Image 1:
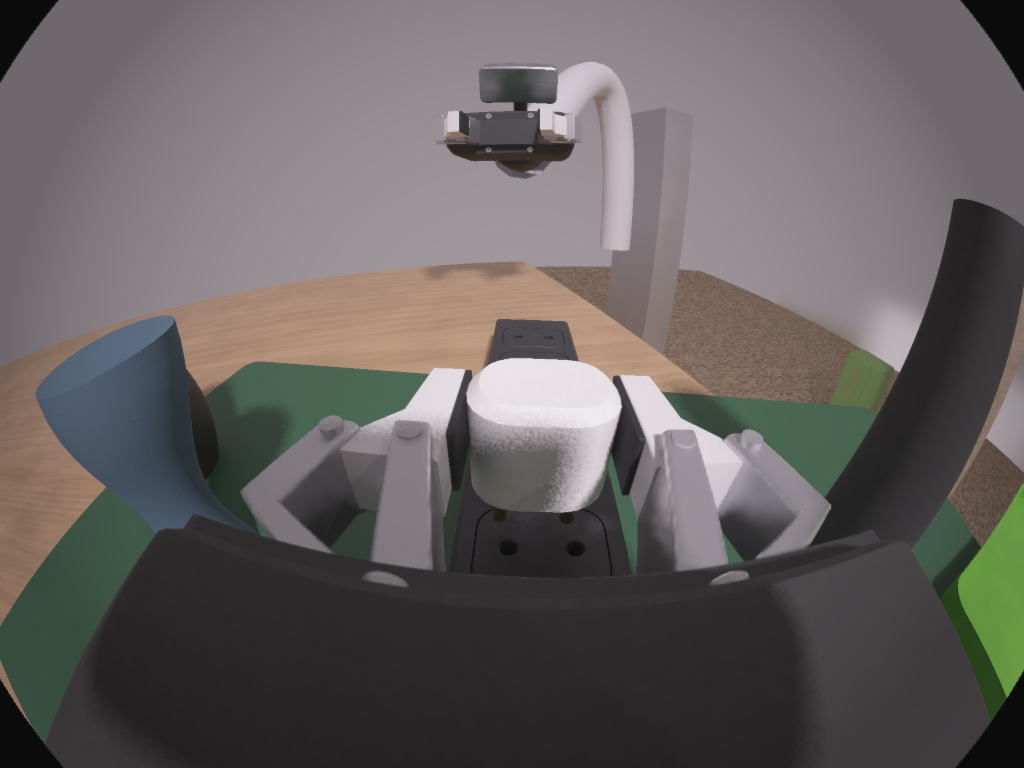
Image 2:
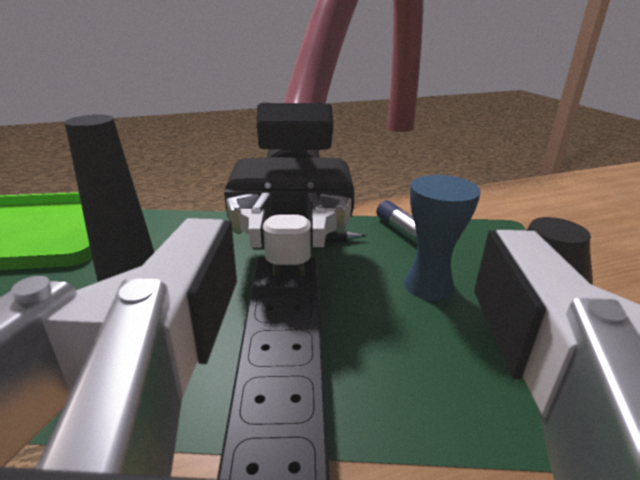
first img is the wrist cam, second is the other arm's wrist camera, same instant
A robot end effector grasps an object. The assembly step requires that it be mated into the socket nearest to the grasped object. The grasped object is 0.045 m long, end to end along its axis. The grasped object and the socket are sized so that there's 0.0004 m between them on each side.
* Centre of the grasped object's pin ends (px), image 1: (533, 518)
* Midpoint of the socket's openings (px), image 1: (542, 548)
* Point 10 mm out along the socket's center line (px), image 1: (545, 527)
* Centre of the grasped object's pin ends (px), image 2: (288, 275)
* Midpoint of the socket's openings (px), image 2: (285, 275)
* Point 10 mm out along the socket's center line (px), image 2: (285, 264)
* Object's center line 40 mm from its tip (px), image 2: (287, 227)
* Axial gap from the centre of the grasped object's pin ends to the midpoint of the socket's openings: 5 mm
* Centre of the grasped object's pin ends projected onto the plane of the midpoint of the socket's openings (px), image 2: (288, 280)
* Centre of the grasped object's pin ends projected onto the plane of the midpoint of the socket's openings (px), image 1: (532, 529)
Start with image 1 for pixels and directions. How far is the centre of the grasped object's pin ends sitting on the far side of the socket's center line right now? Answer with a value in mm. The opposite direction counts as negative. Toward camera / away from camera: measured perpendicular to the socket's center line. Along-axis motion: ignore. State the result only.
6
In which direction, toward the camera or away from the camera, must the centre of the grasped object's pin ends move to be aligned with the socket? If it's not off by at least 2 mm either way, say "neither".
Toward
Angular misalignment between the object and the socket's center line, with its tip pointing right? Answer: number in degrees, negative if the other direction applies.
0
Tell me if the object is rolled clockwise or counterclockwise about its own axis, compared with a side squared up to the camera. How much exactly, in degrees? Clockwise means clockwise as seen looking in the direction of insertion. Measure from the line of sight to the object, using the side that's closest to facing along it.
Counterclockwise, 4 degrees
